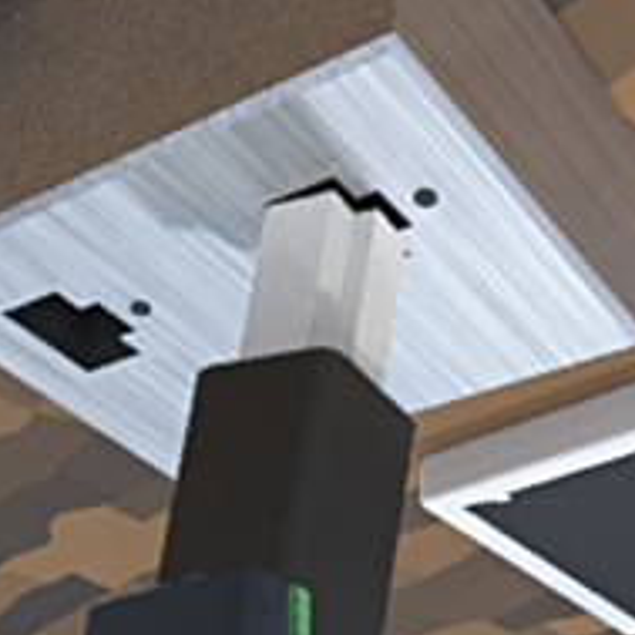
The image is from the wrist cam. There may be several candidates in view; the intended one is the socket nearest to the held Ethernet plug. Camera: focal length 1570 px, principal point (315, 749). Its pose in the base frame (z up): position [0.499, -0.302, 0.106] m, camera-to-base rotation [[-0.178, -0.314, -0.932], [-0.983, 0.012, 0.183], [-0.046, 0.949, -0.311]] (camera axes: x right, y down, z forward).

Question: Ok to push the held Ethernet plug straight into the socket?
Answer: No. Tilt the held Ethernet plug's rear end 6.4° right and 4.2° towards the camera, pivoting on its tip. Twist it 2.8° counterclockwise, as seen from its rear end. Then push it straight in.

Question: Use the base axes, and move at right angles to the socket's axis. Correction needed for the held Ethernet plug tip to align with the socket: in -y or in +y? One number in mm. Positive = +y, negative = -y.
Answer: -0.1

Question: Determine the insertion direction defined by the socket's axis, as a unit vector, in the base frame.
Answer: [0.00, 0.00, -1.00]

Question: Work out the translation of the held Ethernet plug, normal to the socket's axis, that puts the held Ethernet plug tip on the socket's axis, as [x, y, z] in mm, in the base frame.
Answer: [0.1, -0.1, 0.0]
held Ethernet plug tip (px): (337, 235)
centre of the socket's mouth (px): (338, 229)
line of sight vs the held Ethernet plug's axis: 58.1°
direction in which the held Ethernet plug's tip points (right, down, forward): [0.16, -0.96, 0.24]
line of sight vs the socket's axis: 53.5°

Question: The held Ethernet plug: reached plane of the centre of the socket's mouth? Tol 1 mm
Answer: yes
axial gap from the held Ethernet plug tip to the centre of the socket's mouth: 0.6 mm
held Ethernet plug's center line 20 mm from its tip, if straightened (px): (326, 444)
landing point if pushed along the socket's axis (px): (337, 230)
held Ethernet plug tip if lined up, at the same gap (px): (338, 235)
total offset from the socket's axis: 0.1 mm
